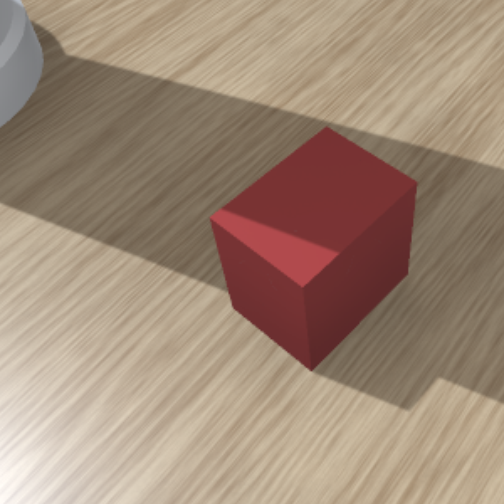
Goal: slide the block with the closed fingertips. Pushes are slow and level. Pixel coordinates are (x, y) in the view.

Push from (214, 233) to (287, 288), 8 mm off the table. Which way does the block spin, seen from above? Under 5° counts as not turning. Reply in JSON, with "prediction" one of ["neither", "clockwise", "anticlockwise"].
{"prediction": "anticlockwise"}

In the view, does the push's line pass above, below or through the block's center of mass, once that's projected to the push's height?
Below it

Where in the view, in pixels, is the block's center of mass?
(319, 248)

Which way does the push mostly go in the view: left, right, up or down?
right
